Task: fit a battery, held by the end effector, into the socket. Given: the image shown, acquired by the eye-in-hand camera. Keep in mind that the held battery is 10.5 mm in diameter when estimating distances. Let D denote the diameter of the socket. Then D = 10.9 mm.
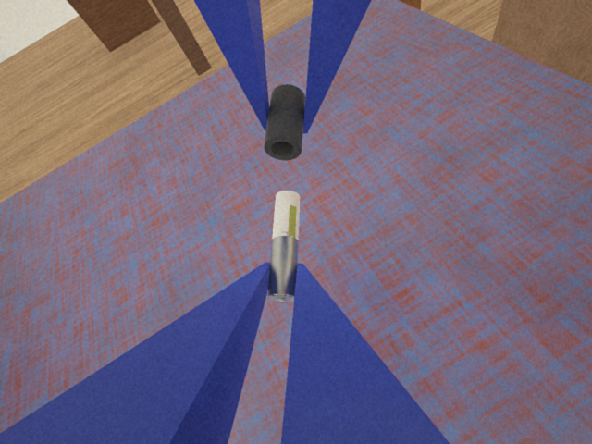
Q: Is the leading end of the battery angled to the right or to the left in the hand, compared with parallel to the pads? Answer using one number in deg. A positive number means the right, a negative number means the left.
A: 0.0
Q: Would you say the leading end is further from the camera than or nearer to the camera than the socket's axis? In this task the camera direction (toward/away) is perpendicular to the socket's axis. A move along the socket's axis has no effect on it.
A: further
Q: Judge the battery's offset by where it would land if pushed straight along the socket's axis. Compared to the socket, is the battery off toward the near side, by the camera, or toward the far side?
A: Toward the far side, 3.0 mm.
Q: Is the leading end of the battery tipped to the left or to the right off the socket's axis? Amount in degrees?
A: left, 1.7°
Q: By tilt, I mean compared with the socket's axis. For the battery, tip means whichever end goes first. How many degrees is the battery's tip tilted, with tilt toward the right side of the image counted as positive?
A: -1.7°
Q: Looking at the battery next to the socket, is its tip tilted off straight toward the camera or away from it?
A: Its tip is tilted off away from the camera.
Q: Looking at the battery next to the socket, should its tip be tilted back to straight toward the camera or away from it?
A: Its tip should be tilted back toward the camera.
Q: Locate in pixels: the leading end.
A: (287, 196)
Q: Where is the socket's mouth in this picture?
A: (282, 149)
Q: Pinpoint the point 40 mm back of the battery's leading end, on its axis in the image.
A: (282, 287)
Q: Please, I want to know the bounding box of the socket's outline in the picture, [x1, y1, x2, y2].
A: [270, 141, 294, 156]
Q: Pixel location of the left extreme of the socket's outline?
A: (270, 147)
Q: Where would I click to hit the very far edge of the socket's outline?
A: (282, 156)
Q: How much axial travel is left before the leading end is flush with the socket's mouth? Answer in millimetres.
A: 22.0 mm
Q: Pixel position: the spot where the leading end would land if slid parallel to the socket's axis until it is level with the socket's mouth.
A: (291, 154)
